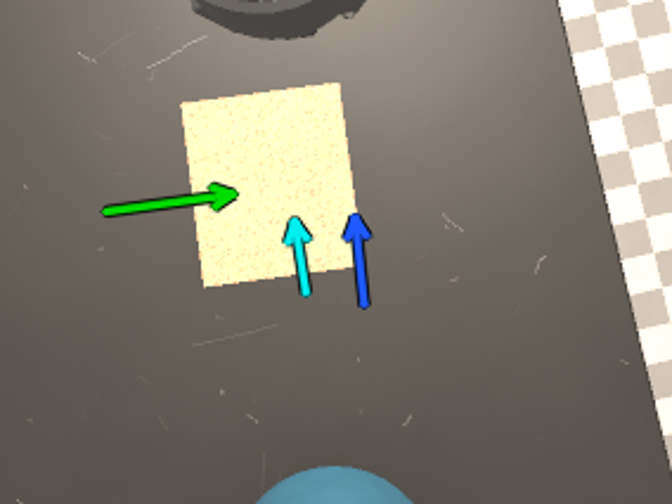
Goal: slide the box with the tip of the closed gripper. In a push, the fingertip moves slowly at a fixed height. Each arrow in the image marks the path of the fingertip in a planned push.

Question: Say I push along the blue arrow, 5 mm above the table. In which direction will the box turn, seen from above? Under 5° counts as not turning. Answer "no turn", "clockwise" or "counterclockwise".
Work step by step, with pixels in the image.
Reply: The push goes from (364, 304) to (355, 218).
In the image, it goes mostly up.
The center of mass is at (280, 180). Projected to the push's height, it's at (286, 178).
The push's line passes right of the center of mass.
Pushing up, right of the center of mass, turns it counterclockwise.
Answer: counterclockwise
